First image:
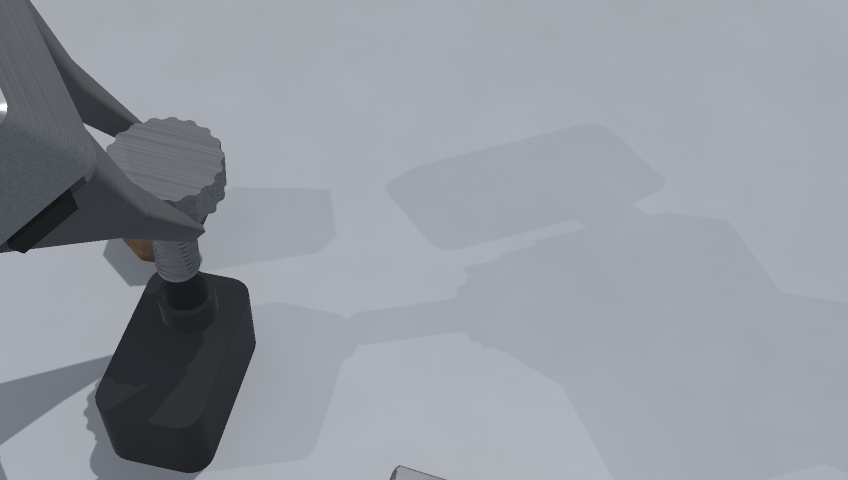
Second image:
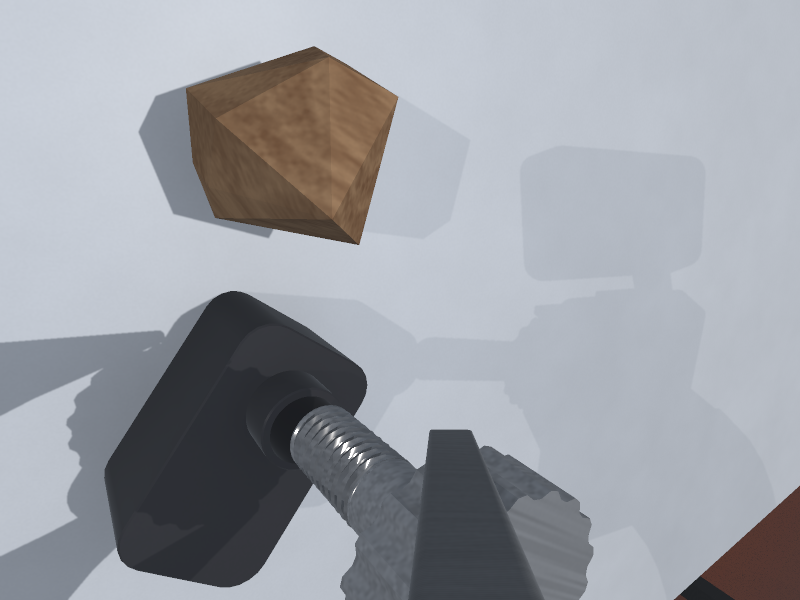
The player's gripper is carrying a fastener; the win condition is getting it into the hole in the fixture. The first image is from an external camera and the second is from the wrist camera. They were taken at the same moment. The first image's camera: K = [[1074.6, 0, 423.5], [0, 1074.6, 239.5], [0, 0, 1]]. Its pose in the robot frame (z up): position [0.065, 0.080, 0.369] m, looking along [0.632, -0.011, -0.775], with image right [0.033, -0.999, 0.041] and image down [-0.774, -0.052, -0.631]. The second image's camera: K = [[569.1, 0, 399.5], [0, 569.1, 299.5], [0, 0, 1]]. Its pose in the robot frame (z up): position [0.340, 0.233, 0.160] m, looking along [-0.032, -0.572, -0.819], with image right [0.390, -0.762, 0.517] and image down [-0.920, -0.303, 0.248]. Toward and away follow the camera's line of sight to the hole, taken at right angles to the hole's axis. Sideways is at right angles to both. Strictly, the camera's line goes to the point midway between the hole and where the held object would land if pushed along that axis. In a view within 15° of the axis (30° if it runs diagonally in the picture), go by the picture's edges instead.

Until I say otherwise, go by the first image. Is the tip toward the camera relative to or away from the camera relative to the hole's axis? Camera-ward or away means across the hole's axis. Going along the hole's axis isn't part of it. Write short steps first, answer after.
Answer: The first image: tip at (178, 266), hole at (186, 291)
The second image: tip at (321, 437), hole at (305, 430)
Let g be the gap along the axis, d the offset away from the first image's camera, and s the offset to the right in the first image
s ≈ -0.8 mm
In the first image it looks 9.6 mm out along the axis: 0.61 g + 0.79 d = 9.6
In the second image it looks 3.6 mm out along the axis: 0.58 g - 0.63 d + 0.52 s = 3.6
Solving: g = 10.9 mm, d = 3.7 mm
Answer: Away
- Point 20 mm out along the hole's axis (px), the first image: (178, 258)
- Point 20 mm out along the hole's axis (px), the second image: (341, 472)
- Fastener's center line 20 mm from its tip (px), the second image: (369, 483)
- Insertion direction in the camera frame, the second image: [-0.52, -0.25, 0.82]
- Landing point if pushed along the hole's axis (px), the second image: (303, 416)
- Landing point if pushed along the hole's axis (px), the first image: (182, 284)

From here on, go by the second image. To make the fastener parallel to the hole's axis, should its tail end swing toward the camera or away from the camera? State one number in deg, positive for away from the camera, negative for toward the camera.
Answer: -2
